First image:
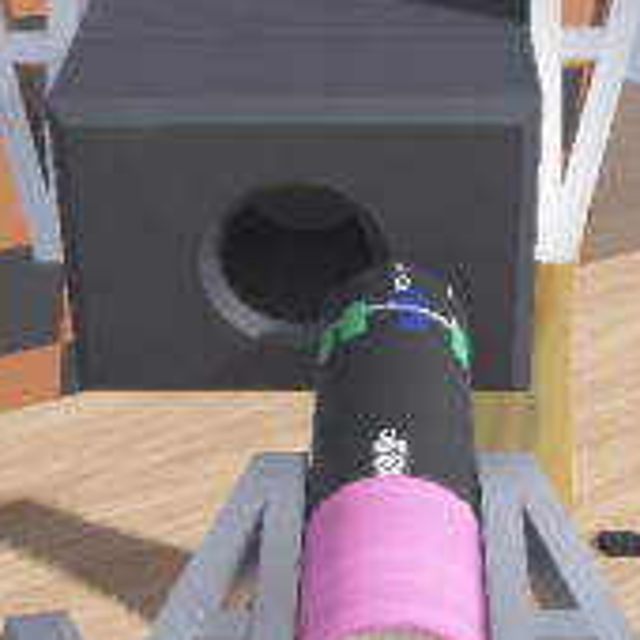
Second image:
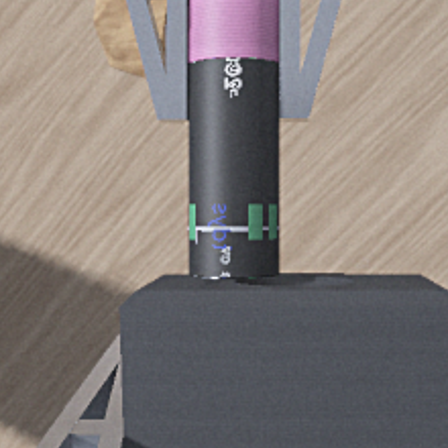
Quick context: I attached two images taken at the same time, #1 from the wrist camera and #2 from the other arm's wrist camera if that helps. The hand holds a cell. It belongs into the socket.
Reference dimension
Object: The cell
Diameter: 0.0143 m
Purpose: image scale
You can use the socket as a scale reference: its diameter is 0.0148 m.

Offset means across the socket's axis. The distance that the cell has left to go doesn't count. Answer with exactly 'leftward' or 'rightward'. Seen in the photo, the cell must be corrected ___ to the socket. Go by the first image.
leftward
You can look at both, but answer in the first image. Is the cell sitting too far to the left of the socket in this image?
No
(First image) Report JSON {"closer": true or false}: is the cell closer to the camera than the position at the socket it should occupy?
{"closer": false}
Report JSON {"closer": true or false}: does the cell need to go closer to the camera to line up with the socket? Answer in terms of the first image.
{"closer": true}
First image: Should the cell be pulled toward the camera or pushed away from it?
pulled
